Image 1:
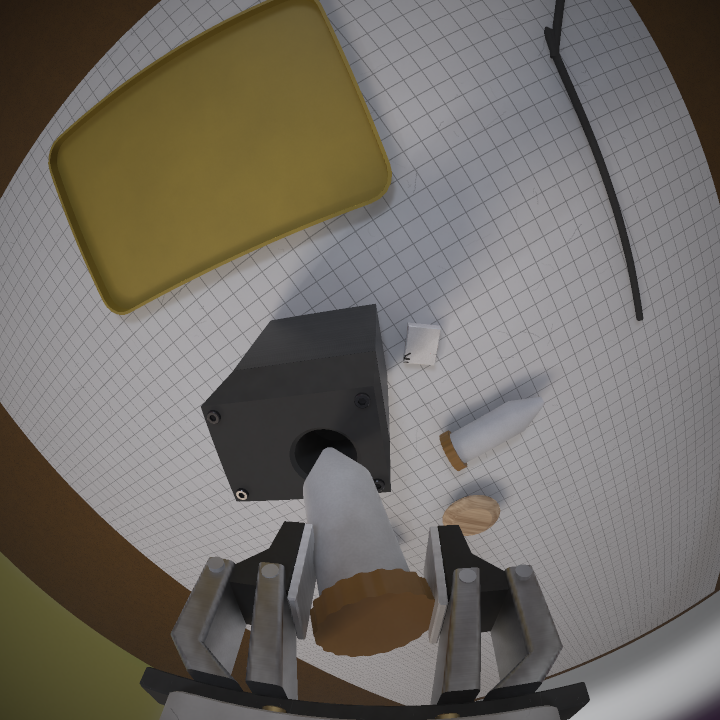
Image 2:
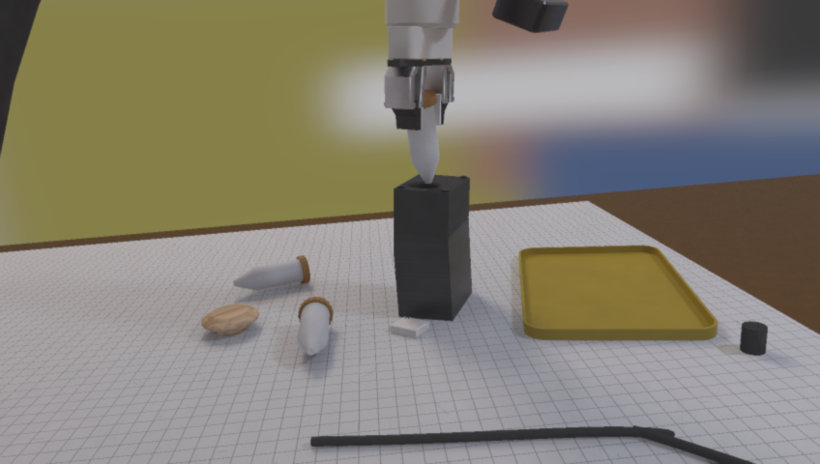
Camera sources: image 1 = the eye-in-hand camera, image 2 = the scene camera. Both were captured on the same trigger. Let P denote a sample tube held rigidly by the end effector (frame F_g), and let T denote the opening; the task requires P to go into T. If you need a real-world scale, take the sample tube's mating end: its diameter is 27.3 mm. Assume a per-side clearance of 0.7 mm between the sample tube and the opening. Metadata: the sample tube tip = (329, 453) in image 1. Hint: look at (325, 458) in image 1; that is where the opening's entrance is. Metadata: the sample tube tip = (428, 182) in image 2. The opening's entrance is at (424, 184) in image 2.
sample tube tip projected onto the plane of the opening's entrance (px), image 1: (330, 449)
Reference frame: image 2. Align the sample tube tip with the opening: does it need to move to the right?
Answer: no
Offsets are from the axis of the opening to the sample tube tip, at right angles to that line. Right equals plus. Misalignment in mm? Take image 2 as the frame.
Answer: 4 mm
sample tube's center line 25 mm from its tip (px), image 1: (338, 489)
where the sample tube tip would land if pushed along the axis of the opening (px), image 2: (428, 185)
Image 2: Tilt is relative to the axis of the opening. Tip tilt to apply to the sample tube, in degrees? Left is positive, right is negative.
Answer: +7°
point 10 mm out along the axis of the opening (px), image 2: (424, 174)
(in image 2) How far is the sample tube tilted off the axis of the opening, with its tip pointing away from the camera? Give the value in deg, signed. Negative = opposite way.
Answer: 13
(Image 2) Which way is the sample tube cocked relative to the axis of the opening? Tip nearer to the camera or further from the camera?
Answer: further
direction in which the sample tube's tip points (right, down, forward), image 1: [-0.21, -0.35, 0.92]
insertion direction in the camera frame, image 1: [0.05, -0.34, 0.94]
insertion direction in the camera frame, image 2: [0.00, 0.96, 0.29]
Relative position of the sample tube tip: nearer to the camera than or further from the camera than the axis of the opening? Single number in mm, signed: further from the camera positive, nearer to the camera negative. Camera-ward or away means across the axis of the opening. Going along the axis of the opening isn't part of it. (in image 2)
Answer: -5
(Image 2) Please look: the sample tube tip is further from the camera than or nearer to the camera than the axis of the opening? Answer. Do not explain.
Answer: nearer
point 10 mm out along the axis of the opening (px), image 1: (322, 471)
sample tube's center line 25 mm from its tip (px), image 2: (425, 158)
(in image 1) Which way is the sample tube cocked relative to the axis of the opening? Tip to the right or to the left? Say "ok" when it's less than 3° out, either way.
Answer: left
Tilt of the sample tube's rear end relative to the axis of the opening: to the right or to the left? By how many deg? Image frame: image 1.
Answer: 15° right
